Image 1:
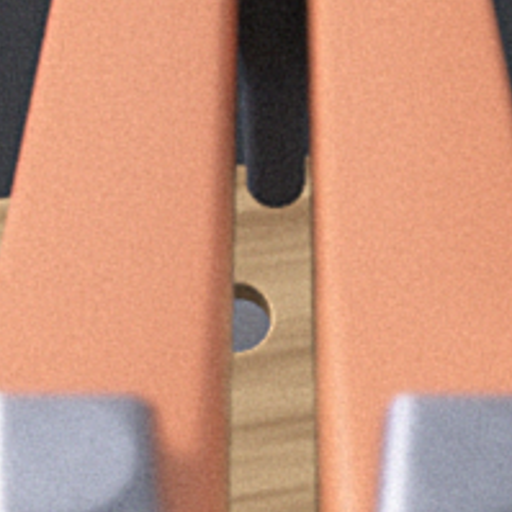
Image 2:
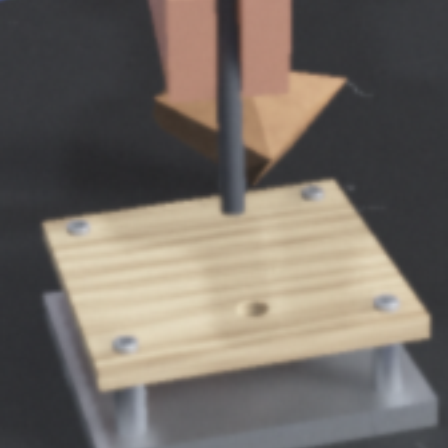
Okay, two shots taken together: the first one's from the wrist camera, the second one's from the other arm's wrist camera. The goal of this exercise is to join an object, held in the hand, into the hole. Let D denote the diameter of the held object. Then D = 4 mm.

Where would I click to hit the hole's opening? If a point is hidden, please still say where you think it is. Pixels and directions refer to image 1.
(237, 317)
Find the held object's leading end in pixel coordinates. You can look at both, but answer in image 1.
(275, 179)
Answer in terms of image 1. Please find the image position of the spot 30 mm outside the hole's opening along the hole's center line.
(231, 159)
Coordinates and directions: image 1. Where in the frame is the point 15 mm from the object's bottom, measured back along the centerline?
(274, 86)
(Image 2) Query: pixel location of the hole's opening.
(253, 308)
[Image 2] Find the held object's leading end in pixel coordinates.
(233, 210)
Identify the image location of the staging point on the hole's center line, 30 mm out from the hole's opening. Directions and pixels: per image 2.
(245, 139)
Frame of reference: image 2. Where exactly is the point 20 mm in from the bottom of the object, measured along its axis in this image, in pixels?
(228, 92)
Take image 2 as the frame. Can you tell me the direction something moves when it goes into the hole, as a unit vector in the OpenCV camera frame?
[0.05, 0.90, 0.43]
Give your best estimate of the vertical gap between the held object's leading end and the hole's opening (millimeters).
19.3
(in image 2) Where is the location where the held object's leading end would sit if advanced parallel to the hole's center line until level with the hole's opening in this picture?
(238, 318)
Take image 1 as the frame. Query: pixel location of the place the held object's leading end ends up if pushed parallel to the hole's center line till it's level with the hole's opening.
(275, 278)
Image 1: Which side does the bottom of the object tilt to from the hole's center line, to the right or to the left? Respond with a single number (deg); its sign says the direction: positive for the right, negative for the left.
0
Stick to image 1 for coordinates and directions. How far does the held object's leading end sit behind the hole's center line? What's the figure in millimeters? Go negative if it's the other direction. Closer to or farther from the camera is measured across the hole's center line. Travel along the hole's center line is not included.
2.9
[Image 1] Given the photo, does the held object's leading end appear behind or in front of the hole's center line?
Behind
